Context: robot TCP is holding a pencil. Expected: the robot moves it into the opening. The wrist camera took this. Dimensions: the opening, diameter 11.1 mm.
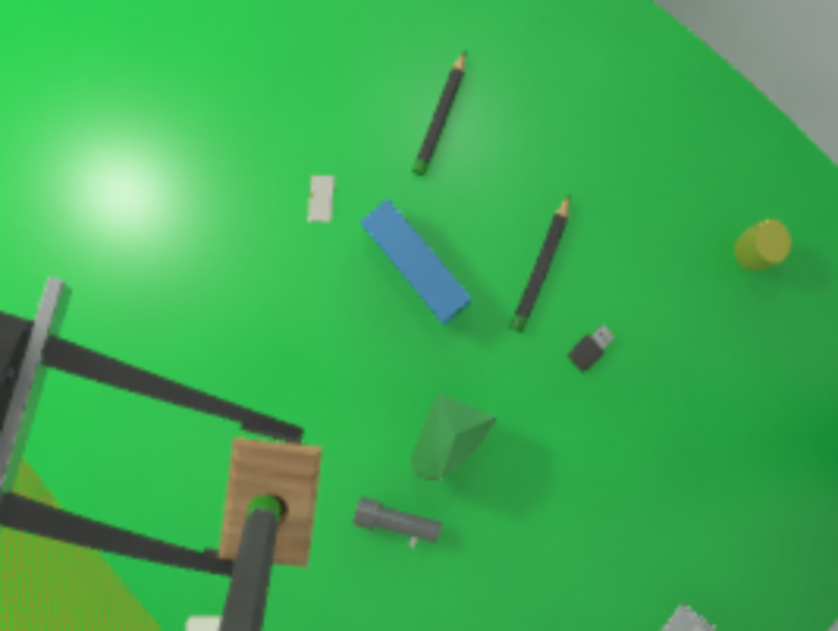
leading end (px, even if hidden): (264, 507)
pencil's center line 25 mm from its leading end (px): (257, 545)
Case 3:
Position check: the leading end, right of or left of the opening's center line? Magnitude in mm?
left, 2 mm
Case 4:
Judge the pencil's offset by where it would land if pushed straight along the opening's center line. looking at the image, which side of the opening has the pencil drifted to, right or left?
left
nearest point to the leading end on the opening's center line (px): (271, 511)
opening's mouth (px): (271, 510)
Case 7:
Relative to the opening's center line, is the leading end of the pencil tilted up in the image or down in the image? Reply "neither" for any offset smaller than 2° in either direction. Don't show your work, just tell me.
up
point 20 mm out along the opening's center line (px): (272, 517)
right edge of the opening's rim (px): (288, 510)
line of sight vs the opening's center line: 6°
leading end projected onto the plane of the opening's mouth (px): (264, 506)
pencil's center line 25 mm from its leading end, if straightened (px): (263, 516)
